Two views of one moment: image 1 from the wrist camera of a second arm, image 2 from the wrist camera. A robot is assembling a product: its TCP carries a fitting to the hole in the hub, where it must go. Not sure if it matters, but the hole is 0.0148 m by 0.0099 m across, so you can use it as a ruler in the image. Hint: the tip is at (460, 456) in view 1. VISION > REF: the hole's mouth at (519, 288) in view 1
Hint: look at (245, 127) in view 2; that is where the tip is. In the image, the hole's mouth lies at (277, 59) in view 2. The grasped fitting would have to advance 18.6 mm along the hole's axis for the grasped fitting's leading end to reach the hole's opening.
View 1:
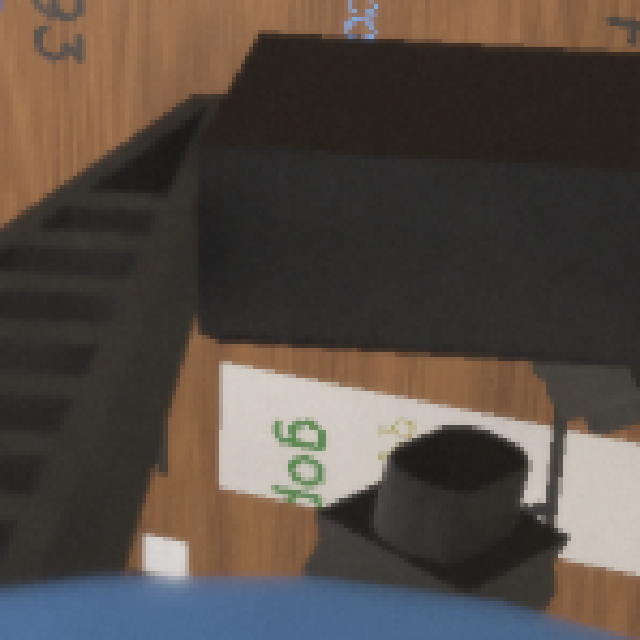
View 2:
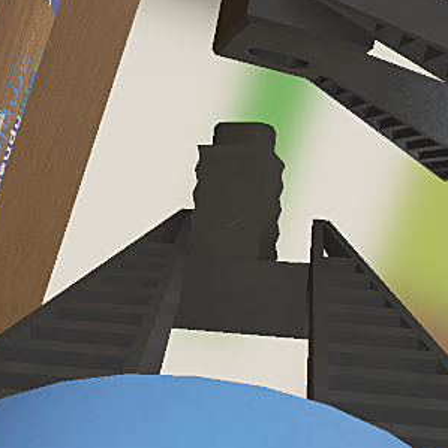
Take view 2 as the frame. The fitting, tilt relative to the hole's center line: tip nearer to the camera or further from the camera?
further

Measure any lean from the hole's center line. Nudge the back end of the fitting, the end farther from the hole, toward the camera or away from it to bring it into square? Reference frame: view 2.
Away from it

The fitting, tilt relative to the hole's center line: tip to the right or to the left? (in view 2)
left

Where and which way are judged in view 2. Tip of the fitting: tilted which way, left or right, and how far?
5.6° to the left

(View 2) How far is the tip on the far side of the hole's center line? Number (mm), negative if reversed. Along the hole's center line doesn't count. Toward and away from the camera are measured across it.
-6

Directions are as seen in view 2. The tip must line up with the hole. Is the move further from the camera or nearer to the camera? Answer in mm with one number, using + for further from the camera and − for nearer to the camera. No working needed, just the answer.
+6

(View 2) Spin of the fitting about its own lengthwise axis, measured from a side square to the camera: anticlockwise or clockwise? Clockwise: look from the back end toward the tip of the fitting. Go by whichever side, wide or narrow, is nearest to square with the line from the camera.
anticlockwise

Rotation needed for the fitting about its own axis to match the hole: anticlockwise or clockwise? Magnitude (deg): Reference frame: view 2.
clockwise, 31.6 degrees

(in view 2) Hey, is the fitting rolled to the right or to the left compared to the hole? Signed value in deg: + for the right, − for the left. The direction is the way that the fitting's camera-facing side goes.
-31.6

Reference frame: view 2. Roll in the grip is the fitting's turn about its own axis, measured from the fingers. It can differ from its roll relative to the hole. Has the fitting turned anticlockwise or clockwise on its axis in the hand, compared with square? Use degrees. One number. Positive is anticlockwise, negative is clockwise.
+13.6
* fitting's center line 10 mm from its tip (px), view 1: (436, 558)
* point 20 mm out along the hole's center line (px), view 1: (508, 507)
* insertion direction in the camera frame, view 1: [0.03, -0.94, -0.34]
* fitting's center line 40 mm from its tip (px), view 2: (229, 299)
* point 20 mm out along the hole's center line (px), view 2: (261, 140)
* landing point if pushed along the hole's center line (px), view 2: (260, 49)
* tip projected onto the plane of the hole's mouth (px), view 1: (469, 258)
